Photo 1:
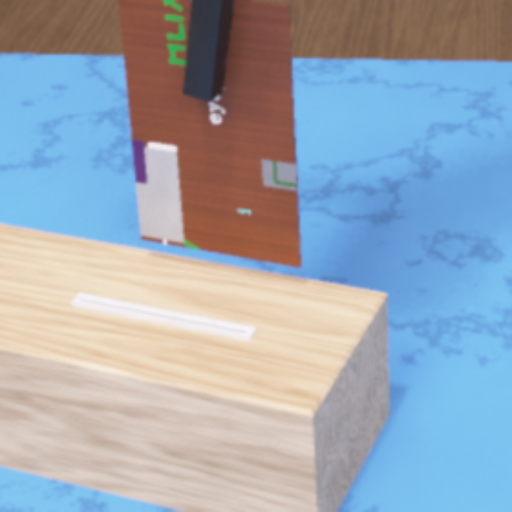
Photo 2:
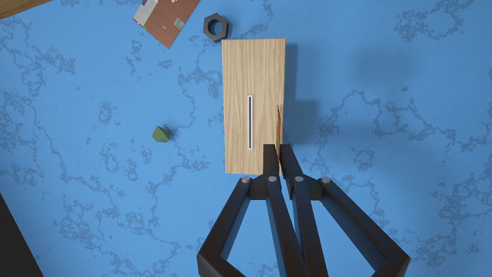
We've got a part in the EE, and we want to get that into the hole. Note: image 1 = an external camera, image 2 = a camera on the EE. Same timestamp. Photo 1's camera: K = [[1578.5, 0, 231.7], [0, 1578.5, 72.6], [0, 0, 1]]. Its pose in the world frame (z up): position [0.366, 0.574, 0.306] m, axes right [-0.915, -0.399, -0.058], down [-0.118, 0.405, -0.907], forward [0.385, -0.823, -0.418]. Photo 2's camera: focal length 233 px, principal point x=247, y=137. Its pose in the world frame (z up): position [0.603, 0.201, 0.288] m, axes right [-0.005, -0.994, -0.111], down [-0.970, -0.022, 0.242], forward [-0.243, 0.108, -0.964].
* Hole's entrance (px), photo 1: x=162, y=314
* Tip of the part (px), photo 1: x=219, y=253
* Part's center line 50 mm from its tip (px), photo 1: x=209, y=108
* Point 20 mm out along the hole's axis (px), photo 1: x=156, y=256
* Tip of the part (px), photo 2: x=277, y=131
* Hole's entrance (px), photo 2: x=250, y=123
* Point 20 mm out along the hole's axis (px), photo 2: x=248, y=127
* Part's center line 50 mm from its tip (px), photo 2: x=277, y=144
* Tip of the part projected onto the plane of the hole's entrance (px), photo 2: x=276, y=130
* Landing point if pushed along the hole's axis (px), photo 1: x=221, y=270
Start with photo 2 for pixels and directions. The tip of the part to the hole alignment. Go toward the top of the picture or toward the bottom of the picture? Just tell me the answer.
Up
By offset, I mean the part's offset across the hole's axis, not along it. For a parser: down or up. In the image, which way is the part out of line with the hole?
down
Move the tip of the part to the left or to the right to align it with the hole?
Left
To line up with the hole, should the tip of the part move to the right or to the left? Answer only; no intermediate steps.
Left
